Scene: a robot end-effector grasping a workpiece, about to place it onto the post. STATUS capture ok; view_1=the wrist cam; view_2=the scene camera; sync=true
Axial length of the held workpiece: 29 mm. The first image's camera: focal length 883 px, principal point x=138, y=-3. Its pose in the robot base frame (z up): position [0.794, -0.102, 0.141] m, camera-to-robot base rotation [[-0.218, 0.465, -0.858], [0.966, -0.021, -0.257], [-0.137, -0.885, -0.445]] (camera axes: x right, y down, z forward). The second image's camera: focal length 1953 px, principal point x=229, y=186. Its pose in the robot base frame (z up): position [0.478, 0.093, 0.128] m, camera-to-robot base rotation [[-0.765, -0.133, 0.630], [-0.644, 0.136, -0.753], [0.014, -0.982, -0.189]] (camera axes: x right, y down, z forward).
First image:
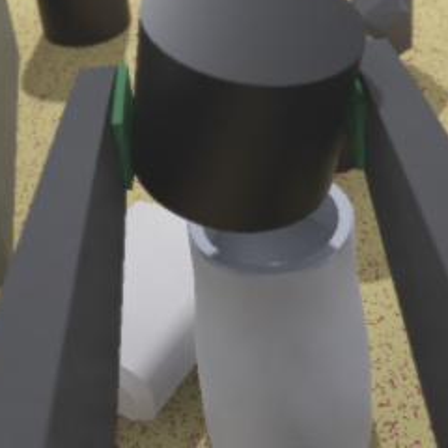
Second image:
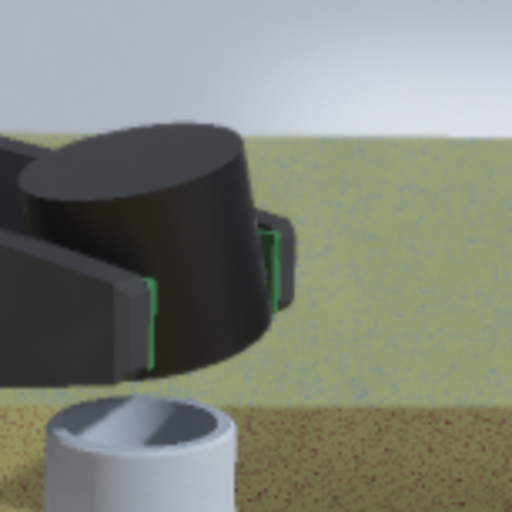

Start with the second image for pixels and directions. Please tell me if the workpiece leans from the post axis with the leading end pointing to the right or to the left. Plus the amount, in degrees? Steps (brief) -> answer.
Leading end at x=163, y=334
20 mm back along its center line: x=141, y=214
If it were straight, that would be at x=164, y=208
The difference has a component of 23.2 px to the left
At about 6.53 px/mm, that's 23.2 / 6.53 = 3.6 mm
Its rear end leans asin(3.6 / 20) = 10° that way, so its leading end points to the right
Answer: Right, 10 degrees

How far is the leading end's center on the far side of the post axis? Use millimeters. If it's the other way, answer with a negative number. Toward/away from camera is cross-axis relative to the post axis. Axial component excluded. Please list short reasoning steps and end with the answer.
The second image: leading end at x=163, y=334, post at x=140, y=422
The first image: leading end at x=230, y=157, post at x=269, y=215
Let g be the gap along the axis, d the offset away from the second image's camera, and s the offset to the right in the second image
s ≈ 3.4 mm
In the second image it looks 13.6 mm out along the axis: 0.95 g + 0.31 d = 13.6
In the first image it looks -5.6 mm across the axis (right is positive): -0.83 d - 0.55 s = -5.6
Solving: g = 12.8 mm, d = 4.5 mm
Answer: +4.5

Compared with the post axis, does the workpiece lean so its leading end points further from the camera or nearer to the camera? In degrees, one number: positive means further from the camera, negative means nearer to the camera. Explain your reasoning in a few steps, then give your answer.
If it were straight, the workpiece would be seen about 75° from end-on
It's seen about 68° from end-on
Its rear end leans 75 - 68 = 7° nearer to the camera, so its leading end points further from the camera
Answer: +7
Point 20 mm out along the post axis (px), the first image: x=260, y=121
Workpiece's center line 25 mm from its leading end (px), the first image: x=248, y=36
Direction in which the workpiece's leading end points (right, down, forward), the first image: [-0.06, 0.85, 0.53]
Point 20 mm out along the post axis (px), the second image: x=141, y=296
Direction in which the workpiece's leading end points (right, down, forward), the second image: [0.16, 0.94, 0.31]
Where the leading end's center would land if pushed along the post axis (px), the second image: x=162, y=413
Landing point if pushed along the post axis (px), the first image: x=237, y=216

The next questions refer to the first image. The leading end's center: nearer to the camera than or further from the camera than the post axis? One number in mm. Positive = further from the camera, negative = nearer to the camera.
+0.5
